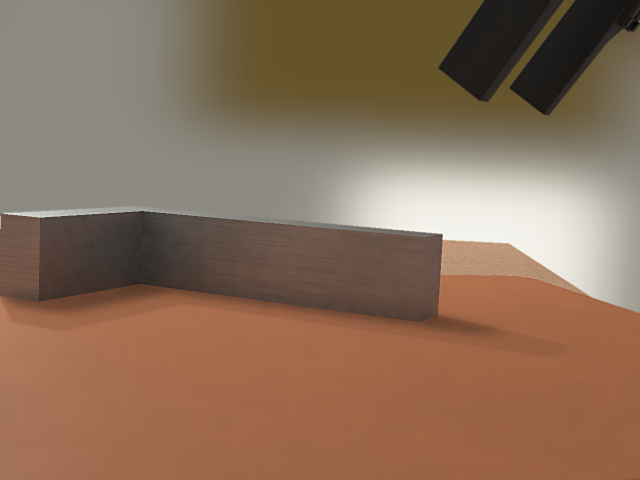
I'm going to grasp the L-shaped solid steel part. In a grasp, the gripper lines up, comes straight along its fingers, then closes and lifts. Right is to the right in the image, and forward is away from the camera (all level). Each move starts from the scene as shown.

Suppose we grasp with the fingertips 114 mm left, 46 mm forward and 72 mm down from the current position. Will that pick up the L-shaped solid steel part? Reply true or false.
true

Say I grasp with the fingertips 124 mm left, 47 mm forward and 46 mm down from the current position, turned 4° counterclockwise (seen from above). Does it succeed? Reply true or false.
false

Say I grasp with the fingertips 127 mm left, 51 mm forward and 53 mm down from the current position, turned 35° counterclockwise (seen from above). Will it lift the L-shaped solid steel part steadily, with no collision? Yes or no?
No
